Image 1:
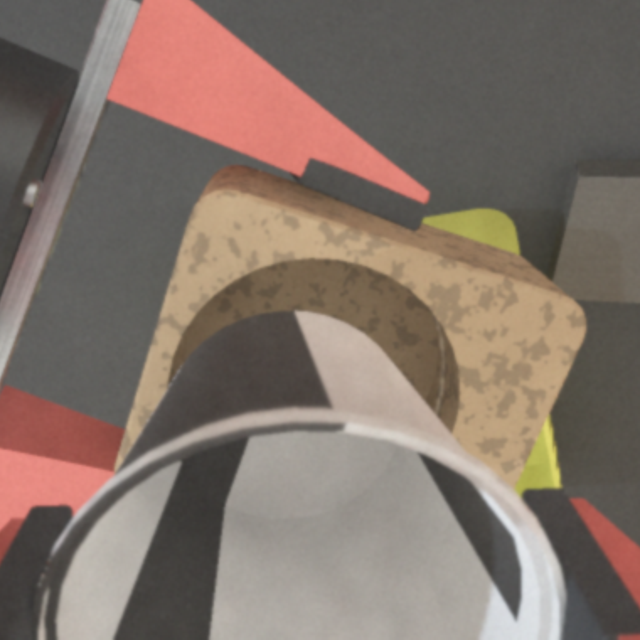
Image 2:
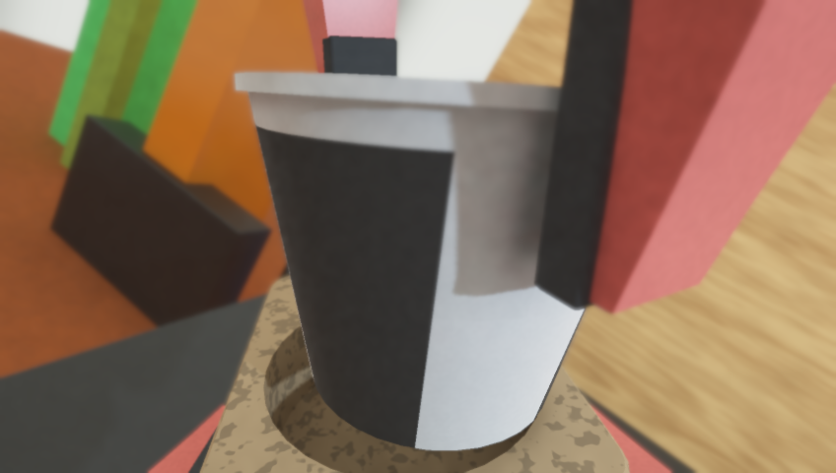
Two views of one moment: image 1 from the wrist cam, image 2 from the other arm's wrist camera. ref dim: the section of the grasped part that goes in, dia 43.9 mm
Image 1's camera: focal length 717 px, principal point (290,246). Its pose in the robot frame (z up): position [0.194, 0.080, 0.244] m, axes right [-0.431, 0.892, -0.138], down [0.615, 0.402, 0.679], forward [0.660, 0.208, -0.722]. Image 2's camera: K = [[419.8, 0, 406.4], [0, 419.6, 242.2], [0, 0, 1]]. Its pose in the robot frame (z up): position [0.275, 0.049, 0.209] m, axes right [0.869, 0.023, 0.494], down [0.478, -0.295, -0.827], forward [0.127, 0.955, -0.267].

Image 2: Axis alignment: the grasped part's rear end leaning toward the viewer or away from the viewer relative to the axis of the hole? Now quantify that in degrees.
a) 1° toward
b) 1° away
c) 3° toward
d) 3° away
d

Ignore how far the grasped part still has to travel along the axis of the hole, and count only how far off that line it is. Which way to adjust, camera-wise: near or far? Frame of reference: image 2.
Far.

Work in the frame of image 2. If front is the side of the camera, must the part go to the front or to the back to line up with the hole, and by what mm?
To the back, 3.1 mm.

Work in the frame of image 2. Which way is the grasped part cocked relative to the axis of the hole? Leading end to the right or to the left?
Left

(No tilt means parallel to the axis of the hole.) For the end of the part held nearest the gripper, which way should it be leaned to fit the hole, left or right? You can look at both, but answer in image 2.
left
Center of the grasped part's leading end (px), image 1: (287,420)
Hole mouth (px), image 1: (314,398)
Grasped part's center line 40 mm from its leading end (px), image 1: (298,591)
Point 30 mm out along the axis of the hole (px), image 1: (322,494)
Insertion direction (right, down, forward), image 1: [-0.01, -0.26, 0.97]
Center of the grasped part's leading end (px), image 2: (428,360)
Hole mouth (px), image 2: (403,361)
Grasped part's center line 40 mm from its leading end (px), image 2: (447,150)
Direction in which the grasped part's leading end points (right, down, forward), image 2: [-0.06, 0.94, 0.32]
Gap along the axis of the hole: 2.7 mm
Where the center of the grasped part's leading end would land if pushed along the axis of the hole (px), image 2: (428,372)
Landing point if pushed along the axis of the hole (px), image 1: (287,413)

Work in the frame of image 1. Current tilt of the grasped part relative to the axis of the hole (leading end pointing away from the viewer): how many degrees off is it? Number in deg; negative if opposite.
-4

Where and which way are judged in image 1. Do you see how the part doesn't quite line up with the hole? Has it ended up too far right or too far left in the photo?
It's ended up too far left.

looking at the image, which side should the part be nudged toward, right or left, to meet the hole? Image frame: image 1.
right
